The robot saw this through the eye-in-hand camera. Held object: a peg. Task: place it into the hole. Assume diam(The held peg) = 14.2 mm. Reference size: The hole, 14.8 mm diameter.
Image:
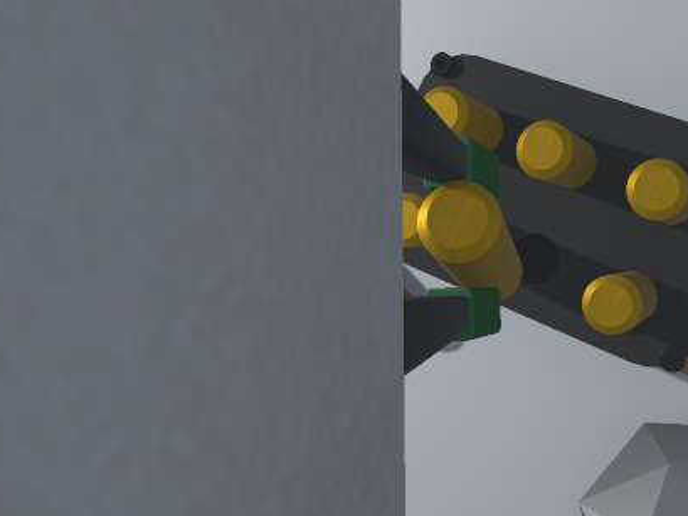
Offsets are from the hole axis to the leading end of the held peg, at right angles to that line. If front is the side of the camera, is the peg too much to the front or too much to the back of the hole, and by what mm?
Too much to the front, 3 mm.
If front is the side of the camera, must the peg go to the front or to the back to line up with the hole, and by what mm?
To the back, 3 mm.
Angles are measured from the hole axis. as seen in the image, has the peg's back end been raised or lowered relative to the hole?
it's been raised.
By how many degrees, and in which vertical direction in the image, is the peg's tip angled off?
12.4° down
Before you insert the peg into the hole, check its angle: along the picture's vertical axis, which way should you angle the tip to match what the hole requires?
Up
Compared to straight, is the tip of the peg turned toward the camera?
No
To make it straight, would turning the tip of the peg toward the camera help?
Yes
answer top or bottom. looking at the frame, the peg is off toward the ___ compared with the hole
bottom
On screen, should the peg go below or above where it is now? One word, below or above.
above
